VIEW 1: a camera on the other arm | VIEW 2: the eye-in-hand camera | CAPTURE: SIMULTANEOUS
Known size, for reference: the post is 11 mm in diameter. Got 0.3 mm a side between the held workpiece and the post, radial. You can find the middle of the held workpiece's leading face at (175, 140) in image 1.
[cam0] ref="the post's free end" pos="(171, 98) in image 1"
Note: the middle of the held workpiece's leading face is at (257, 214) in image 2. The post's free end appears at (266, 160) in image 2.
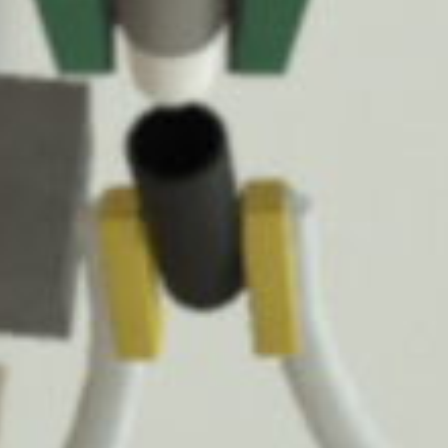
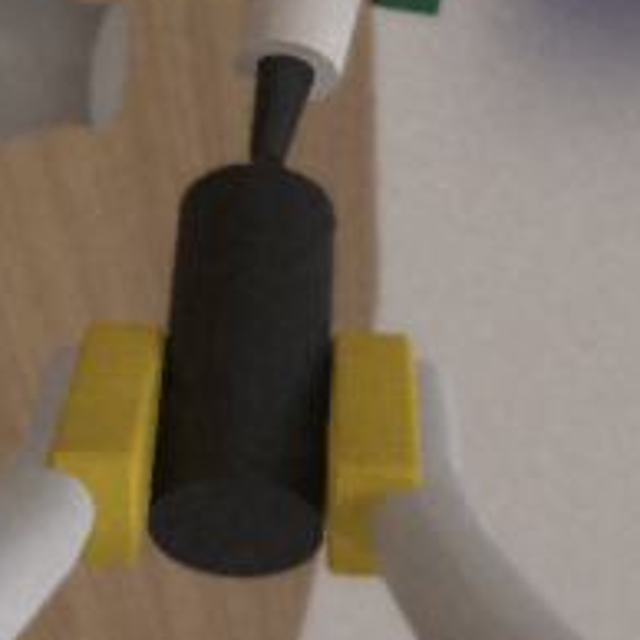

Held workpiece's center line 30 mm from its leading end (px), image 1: (203, 260)
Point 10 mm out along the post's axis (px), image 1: (171, 129)
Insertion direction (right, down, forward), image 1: [0.00, -0.46, -0.89]
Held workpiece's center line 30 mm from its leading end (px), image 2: (237, 502)
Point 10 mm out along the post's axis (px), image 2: (244, 258)
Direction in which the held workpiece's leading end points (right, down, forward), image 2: [0.07, -0.76, 0.65]
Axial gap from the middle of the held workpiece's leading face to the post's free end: 0.007 m
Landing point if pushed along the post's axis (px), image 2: (272, 146)
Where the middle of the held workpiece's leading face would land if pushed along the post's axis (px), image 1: (175, 119)
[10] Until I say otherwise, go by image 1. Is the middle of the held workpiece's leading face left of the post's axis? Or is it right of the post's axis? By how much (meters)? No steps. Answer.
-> Right, 0.001 m
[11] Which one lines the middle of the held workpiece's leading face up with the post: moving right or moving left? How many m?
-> Left, 0.001 m
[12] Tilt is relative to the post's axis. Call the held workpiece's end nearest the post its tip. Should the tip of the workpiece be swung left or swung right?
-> It should be swung right.
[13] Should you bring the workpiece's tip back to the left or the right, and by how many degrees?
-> The right, 8°
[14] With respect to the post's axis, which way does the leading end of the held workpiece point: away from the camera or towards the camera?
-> Away
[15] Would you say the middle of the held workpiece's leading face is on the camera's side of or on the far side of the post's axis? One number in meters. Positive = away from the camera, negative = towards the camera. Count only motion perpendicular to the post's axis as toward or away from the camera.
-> -0.003
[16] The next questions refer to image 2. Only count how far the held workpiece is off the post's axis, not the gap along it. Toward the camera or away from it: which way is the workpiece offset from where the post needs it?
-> Toward
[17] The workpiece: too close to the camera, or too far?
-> Too close
